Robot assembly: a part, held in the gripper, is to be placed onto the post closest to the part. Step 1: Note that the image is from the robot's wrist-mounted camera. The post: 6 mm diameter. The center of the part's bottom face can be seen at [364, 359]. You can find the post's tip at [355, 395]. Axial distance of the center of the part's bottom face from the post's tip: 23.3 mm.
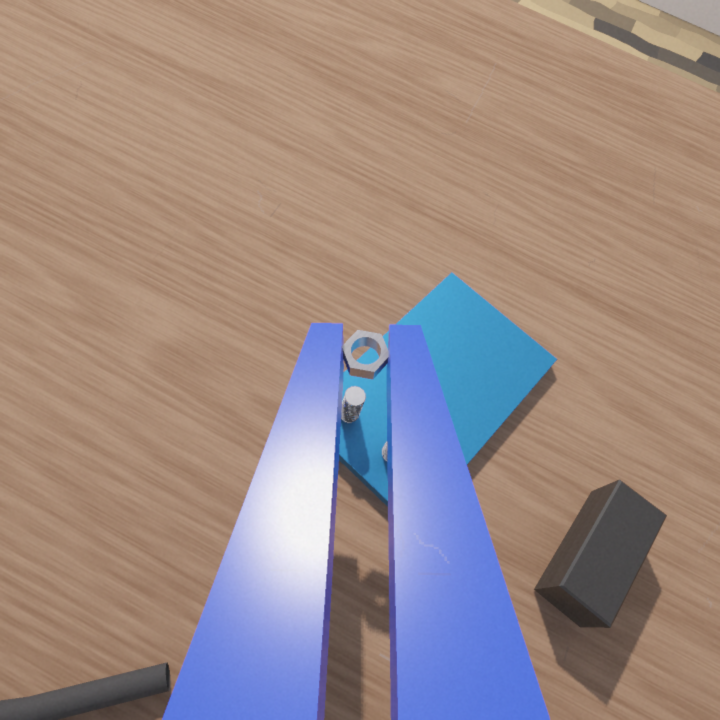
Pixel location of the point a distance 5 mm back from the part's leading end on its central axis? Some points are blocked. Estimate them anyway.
[365, 350]
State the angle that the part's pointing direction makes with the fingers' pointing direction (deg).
70
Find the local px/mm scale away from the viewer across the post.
3.4
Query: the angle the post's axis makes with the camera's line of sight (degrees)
23
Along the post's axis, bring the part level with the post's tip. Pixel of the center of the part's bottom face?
[352, 395]
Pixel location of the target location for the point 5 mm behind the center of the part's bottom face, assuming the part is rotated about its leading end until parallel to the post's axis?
[367, 350]
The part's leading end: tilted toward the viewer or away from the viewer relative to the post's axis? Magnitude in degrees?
3 degrees away
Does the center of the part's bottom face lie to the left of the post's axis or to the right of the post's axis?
left
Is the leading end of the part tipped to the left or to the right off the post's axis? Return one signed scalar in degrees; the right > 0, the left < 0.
4
